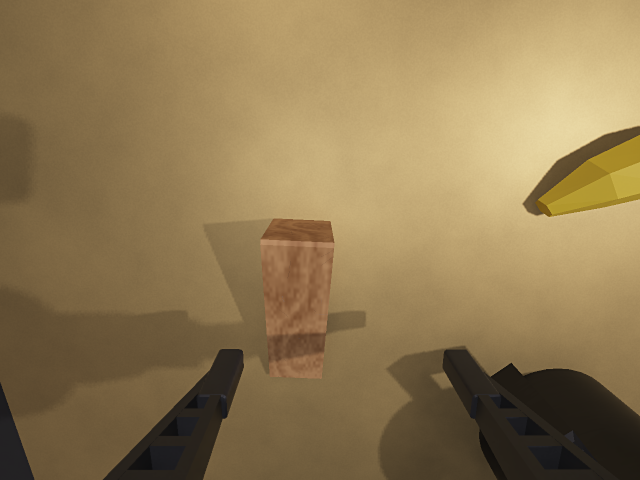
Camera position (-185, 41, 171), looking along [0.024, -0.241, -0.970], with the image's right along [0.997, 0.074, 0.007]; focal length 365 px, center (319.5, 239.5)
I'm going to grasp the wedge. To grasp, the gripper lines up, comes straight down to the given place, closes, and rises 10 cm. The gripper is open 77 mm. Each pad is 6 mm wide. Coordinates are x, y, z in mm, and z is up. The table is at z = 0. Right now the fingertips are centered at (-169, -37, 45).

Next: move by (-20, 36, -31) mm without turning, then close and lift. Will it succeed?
Yes
